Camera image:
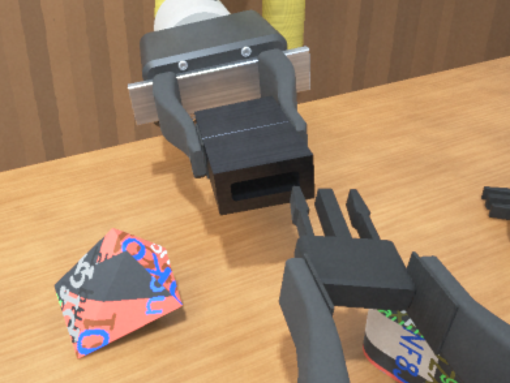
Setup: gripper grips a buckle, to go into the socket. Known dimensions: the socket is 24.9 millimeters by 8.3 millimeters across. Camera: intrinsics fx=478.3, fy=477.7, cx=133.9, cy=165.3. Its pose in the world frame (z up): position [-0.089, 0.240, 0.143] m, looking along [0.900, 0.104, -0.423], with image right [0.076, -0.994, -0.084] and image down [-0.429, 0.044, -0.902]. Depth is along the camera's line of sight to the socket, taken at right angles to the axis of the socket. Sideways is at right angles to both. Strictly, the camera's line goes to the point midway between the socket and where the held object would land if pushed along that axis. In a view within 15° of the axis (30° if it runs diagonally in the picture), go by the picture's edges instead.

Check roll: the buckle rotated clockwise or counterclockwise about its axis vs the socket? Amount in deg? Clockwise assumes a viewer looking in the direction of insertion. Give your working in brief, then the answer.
Across its tip, its midline runs from (291, 194) to (354, 197)
Matched to the socket, that would run from (290, 199) to (355, 192)
So it's rolled about 12° clockwise
Answer: clockwise, 12°
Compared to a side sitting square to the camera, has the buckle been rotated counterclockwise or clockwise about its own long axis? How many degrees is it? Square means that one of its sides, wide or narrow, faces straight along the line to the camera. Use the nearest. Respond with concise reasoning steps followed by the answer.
Across its tip, its midline runs from (291, 194) to (354, 197)
Square to the camera, that would run from (292, 205) to (354, 186)
So it's rolled about 26° clockwise
Answer: clockwise, 26°
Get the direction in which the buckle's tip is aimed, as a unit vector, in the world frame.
[0.99, -0.05, 0.12]
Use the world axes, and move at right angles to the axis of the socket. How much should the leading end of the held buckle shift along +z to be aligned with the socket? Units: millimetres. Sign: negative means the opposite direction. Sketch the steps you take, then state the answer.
Move right ≈ -15.8 mm, along [0.03, -0.89, 0.46]
Move to the far side ≈ -8.6 mm, along [0.12, -0.45, -0.88]
z: -15.8 × 0.46 + -8.6 × -0.88 = 0.3 mm
Answer: 0.3
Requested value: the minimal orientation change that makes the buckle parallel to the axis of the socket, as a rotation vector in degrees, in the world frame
[-1, 2, 7]
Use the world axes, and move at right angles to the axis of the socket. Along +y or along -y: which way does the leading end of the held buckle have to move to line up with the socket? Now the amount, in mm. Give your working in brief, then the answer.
Move right ≈ -15.8 mm, along [0.03, -0.89, 0.46]
Move to the far side ≈ -8.6 mm, along [0.12, -0.45, -0.88]
y: -15.8 × -0.89 + -8.6 × -0.45 = 17.9 mm
Answer: +y, 17.9 mm
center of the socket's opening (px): (265, 186)
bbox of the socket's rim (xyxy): [229, 170, 299, 201]
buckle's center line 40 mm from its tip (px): (353, 279)
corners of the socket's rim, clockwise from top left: (229, 183), (298, 170), (299, 189), (232, 201)
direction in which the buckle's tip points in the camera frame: [0.11, -0.53, 0.84]
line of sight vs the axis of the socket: 36°
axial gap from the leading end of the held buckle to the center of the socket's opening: 8.2 mm
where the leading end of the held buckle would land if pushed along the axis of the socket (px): (314, 183)
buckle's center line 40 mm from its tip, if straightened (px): (374, 276)
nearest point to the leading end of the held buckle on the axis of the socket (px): (271, 199)
